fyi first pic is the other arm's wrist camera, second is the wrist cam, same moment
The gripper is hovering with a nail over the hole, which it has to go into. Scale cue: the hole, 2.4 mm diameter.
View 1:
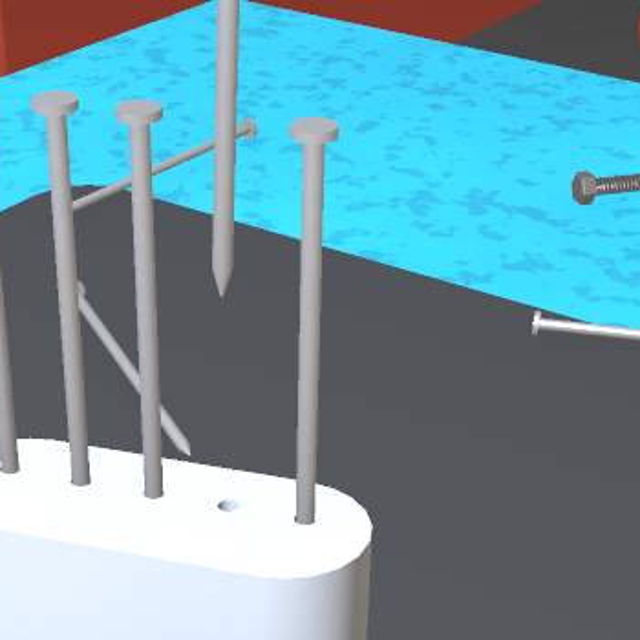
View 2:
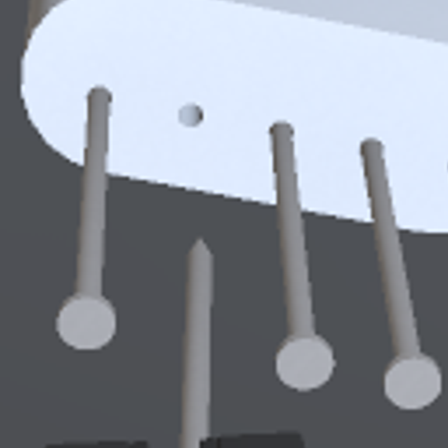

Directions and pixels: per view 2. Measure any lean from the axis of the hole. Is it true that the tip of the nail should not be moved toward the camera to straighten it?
Yes
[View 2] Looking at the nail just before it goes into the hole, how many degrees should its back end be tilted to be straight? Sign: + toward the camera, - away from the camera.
+2.6°
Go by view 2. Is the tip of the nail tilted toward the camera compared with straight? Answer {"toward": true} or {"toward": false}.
{"toward": true}
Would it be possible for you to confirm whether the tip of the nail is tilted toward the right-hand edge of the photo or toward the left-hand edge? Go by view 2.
It is tilted toward the right-hand edge.
